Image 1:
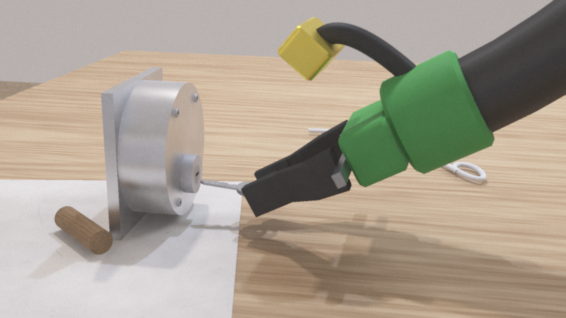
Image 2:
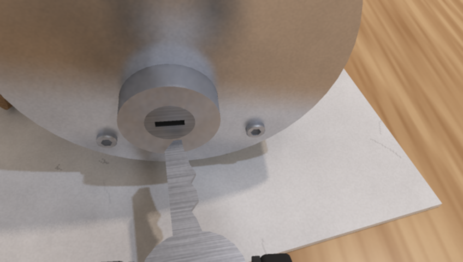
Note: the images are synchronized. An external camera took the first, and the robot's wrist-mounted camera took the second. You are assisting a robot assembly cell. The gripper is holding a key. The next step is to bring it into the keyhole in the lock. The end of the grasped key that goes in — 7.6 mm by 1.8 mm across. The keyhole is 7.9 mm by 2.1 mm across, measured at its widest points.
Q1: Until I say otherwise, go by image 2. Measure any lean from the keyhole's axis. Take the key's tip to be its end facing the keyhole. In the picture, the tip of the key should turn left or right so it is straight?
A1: right

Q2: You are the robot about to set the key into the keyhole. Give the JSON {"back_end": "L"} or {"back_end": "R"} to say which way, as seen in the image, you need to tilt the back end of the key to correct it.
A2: {"back_end": "L"}

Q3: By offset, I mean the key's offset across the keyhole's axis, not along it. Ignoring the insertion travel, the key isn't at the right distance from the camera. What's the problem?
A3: It's too far from the camera.

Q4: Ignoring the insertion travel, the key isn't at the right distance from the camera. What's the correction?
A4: Bring it closer to the camera.

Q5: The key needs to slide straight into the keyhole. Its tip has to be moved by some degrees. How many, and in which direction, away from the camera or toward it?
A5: 7 degrees, away from the camera.

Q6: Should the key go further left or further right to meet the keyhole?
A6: left

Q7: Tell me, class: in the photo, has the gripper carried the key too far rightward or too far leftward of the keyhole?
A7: It has carried it too far rightward.

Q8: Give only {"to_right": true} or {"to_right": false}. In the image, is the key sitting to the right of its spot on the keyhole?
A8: {"to_right": true}
